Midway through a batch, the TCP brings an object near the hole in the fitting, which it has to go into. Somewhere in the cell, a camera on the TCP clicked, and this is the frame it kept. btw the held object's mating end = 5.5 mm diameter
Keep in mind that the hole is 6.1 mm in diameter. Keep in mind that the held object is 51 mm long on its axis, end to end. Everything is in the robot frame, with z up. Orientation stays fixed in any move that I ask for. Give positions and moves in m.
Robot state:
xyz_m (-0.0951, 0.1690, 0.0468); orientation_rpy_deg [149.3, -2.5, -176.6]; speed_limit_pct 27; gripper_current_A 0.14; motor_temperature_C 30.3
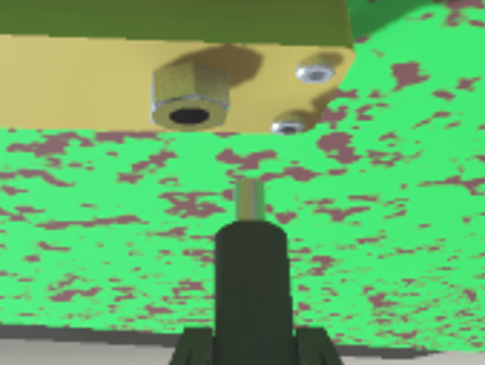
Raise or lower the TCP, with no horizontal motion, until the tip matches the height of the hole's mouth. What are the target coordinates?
(-0.0951, 0.1690, 0.0462)
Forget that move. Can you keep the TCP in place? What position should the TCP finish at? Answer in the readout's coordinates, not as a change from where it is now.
(-0.0951, 0.1690, 0.0468)
